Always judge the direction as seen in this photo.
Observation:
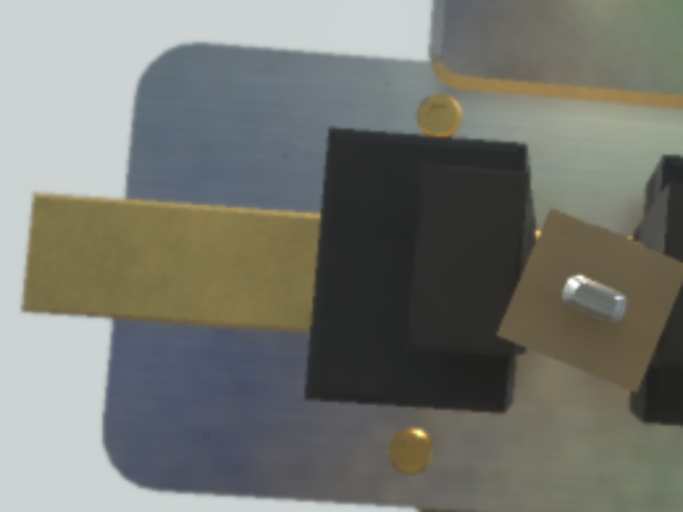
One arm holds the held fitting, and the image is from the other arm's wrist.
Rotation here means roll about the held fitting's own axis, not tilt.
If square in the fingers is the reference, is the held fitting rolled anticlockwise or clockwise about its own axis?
clockwise
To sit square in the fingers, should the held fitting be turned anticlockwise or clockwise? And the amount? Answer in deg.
anticlockwise, 18 deg
